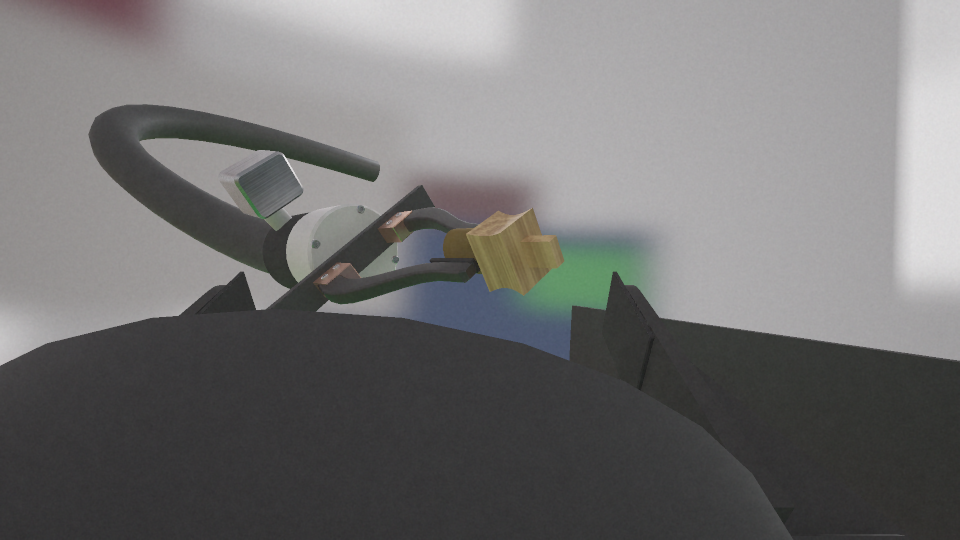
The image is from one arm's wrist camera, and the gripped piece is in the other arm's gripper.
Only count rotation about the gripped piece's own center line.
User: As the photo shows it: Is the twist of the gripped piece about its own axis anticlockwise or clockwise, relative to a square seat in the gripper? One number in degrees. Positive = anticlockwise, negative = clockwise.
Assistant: -8
